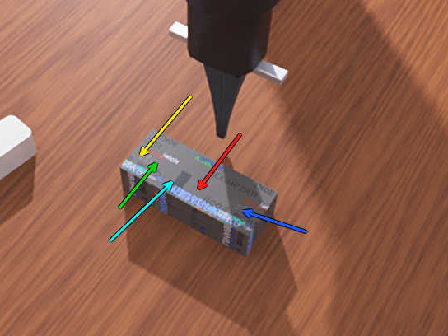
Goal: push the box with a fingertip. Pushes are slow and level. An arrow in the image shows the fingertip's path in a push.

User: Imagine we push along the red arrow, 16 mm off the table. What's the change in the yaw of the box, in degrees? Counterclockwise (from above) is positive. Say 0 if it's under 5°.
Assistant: 0
